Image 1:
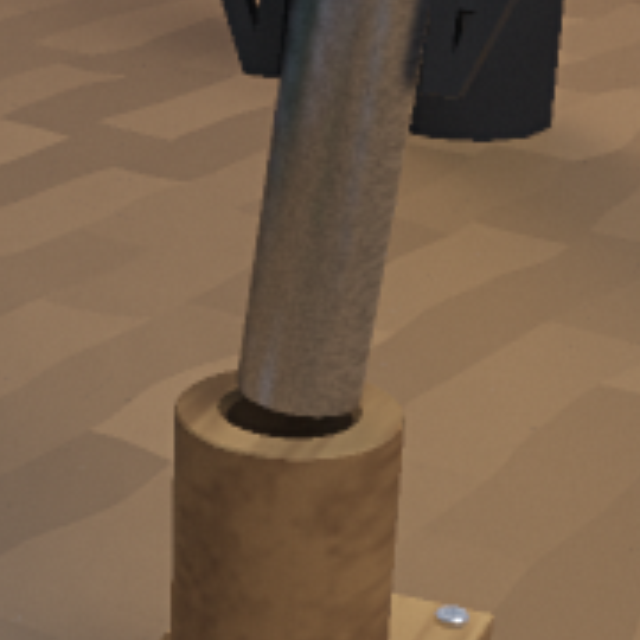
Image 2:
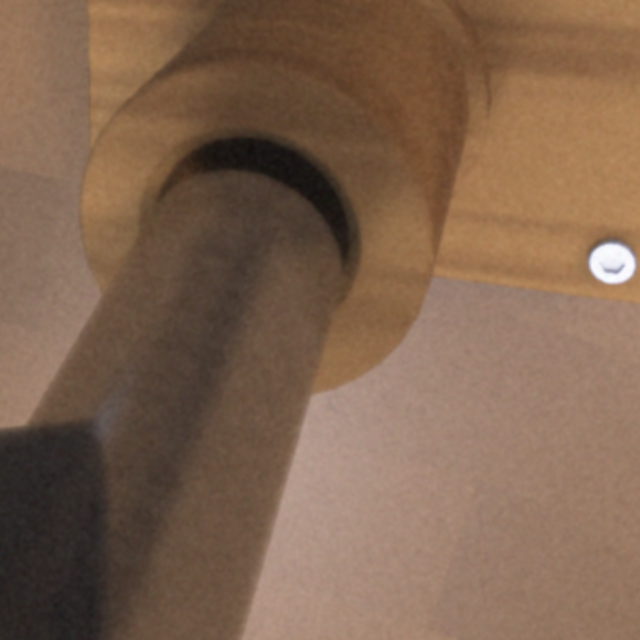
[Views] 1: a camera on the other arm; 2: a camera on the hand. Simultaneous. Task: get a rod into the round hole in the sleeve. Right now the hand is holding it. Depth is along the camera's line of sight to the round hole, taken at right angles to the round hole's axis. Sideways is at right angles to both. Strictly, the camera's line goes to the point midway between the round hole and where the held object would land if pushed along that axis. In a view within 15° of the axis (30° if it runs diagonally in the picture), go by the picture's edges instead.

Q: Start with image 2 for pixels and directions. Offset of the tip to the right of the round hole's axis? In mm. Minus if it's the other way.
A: 1
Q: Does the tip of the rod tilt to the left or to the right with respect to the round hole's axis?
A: Left
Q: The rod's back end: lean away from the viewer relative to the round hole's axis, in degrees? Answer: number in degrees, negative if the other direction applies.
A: 4.6
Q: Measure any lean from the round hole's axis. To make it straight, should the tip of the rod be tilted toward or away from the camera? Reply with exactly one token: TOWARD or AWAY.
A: AWAY
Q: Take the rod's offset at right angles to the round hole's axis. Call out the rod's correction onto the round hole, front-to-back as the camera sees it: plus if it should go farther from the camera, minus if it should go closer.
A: -1 mm
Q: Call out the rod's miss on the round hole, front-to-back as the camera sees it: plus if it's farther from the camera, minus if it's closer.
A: +1 mm
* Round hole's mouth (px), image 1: [290, 409]
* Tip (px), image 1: [299, 389]
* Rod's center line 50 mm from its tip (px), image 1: [355, 34]
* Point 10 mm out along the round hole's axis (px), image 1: [293, 342]
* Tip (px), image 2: [240, 261]
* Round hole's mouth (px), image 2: [246, 235]
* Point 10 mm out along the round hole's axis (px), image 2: [218, 282]
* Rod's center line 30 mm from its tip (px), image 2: [145, 482]
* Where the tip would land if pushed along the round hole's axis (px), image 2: [248, 247]
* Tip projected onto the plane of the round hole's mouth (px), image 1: [298, 410]
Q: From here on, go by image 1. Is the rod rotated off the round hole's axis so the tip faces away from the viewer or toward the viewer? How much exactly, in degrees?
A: Away, 0.8°
